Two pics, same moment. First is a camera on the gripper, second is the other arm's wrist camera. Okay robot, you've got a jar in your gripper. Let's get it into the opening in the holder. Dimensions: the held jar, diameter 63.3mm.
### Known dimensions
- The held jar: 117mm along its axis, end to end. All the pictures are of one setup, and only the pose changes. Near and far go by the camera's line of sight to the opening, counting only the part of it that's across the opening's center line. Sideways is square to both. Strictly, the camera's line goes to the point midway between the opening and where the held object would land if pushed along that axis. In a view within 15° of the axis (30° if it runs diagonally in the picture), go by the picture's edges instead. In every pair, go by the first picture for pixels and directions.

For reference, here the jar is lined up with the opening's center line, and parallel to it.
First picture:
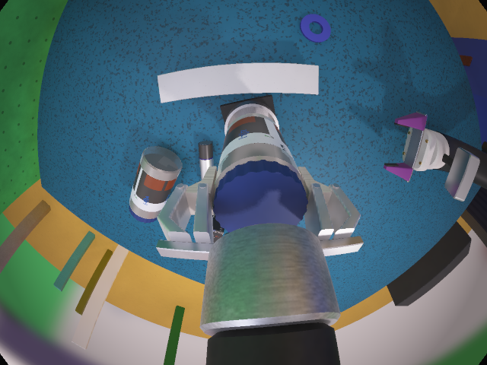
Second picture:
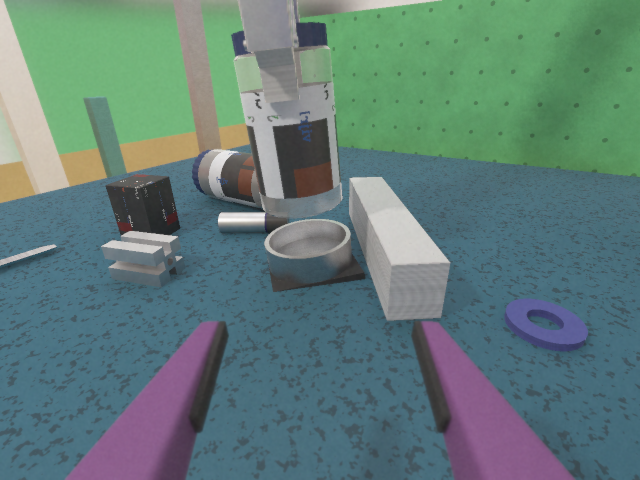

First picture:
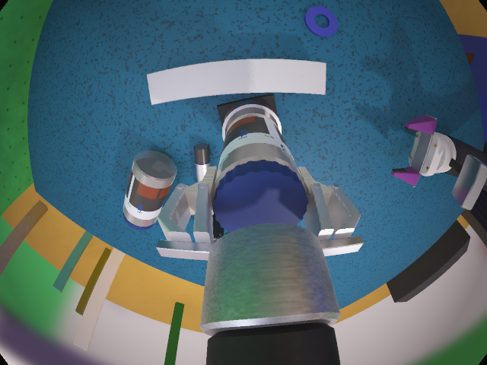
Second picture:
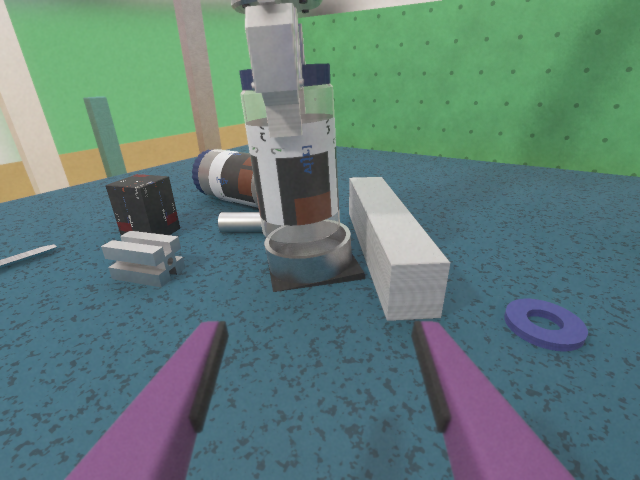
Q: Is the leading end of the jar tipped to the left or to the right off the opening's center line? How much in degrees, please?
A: 1° right
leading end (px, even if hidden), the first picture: (253, 139)
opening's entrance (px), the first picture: (252, 133)
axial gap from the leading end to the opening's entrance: 9 mm

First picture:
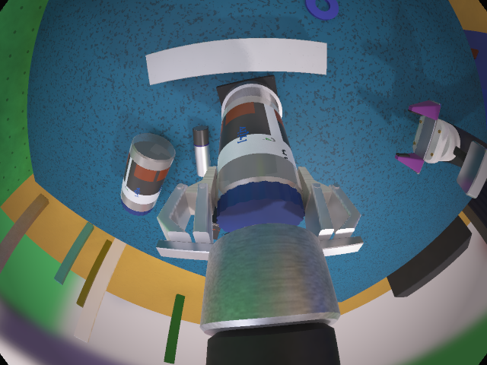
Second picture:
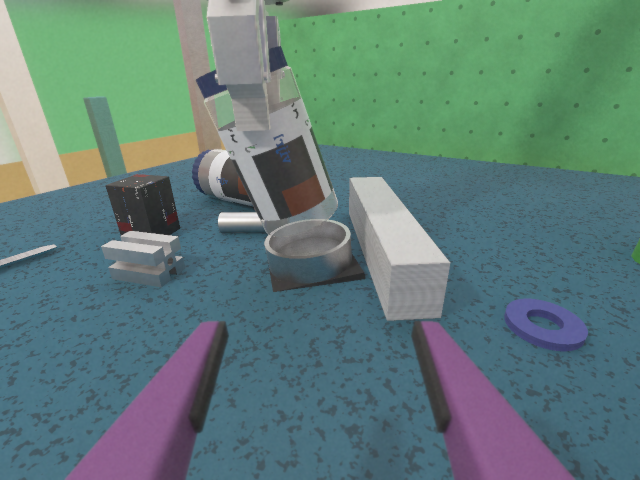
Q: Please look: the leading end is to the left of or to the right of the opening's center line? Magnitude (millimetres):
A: 2 mm left
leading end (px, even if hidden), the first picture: (251, 120)
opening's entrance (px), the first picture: (251, 113)
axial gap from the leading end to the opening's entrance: 17 mm

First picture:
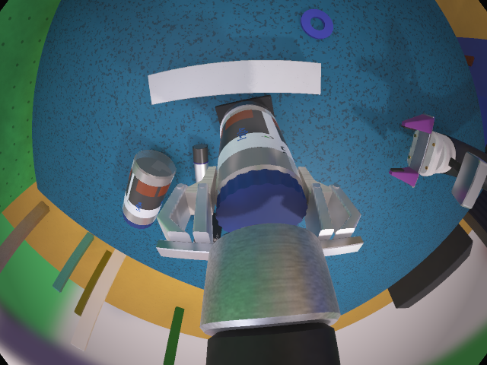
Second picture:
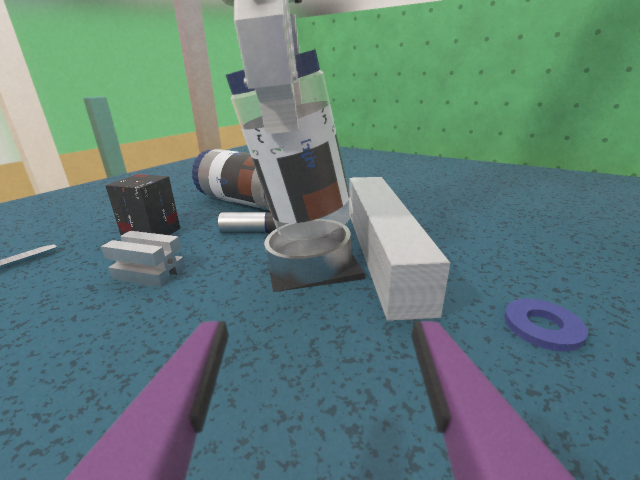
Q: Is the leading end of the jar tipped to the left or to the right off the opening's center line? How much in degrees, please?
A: 2° left
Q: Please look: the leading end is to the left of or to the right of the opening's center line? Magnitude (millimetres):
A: 1 mm right
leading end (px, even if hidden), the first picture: (249, 130)
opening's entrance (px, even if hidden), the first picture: (249, 133)
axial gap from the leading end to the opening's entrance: 14 mm

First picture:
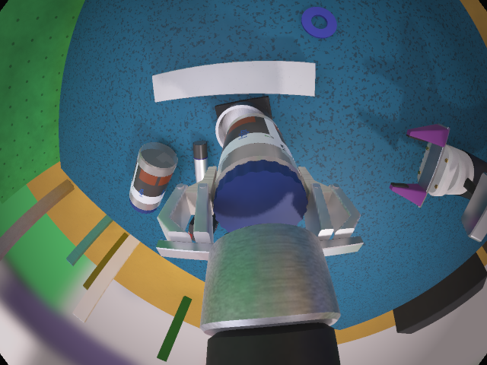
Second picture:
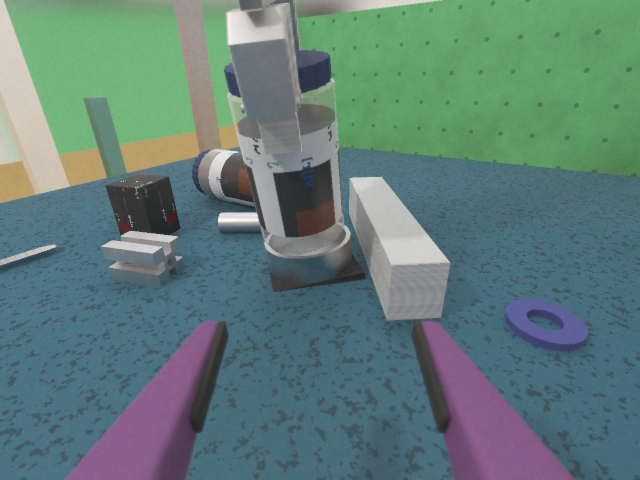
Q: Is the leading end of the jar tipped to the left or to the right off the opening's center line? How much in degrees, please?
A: 10° left
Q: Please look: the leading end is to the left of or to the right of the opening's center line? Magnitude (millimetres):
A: 14 mm right
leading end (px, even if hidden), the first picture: (253, 139)
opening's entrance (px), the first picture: (243, 133)
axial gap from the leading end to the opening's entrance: 14 mm

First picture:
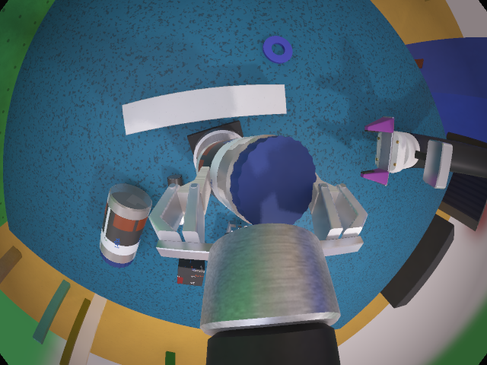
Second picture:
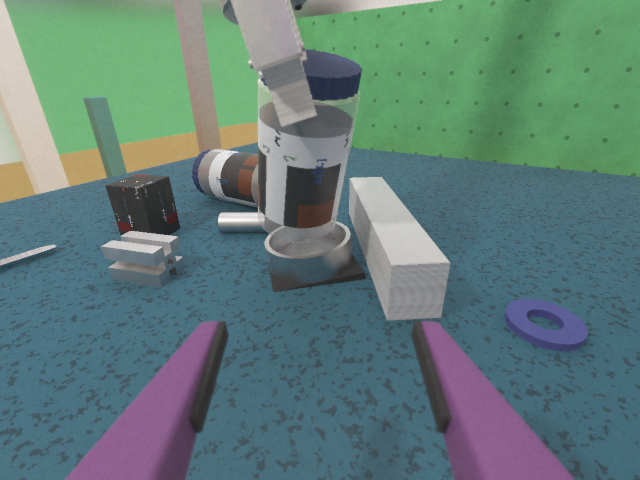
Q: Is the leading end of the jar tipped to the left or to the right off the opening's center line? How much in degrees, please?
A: 16° left
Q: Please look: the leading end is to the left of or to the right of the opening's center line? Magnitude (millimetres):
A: 4 mm left
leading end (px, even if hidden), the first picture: (222, 167)
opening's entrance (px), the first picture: (222, 158)
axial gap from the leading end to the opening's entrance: 16 mm
